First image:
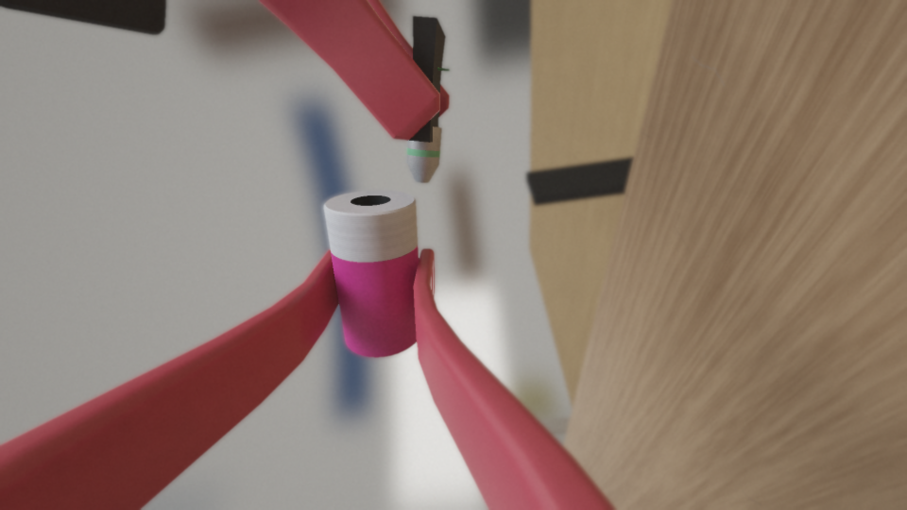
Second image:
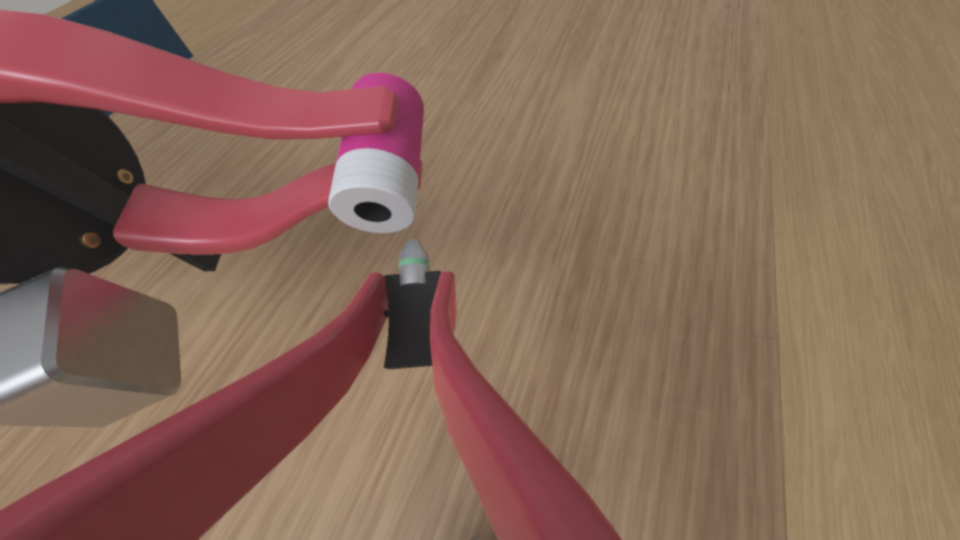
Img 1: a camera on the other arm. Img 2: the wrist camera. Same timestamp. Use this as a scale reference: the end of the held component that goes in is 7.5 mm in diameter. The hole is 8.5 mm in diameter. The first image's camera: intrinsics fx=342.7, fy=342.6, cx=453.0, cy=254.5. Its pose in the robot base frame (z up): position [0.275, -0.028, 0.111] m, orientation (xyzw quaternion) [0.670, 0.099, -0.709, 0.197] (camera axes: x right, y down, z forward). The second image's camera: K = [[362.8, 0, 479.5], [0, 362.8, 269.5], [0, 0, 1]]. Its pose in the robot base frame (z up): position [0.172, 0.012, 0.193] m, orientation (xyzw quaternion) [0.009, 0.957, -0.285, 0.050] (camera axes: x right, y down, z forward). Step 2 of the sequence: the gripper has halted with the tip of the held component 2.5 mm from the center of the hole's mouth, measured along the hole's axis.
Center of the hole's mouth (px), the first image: (370, 200)
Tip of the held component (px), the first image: (422, 181)
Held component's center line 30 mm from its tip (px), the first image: (430, 29)
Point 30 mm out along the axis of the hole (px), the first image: (354, 35)
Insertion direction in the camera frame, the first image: [0.00, 0.91, 0.41]
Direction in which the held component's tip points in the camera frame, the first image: [-0.09, 0.93, 0.35]
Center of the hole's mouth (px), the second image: (372, 212)
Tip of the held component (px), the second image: (413, 241)
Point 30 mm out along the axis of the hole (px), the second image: (354, 341)
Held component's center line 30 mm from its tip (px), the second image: (416, 364)
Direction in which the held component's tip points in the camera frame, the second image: [-0.08, -0.94, 0.34]
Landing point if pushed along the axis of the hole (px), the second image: (414, 233)
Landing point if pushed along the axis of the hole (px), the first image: (422, 192)
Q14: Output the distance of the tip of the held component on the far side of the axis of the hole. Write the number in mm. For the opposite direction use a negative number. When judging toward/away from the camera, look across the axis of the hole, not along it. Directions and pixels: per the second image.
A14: 7.2
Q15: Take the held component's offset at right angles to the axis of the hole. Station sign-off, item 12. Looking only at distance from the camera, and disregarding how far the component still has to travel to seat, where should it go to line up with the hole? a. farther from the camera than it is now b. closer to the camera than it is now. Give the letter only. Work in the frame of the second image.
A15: b
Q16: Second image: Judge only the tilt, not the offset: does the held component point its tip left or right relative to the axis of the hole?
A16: Left
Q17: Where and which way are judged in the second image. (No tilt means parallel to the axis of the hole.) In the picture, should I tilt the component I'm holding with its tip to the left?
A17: No
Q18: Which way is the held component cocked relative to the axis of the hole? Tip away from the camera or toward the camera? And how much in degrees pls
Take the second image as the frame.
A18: Toward, 3°
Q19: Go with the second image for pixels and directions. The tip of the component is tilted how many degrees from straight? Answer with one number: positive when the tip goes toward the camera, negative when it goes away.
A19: +3°
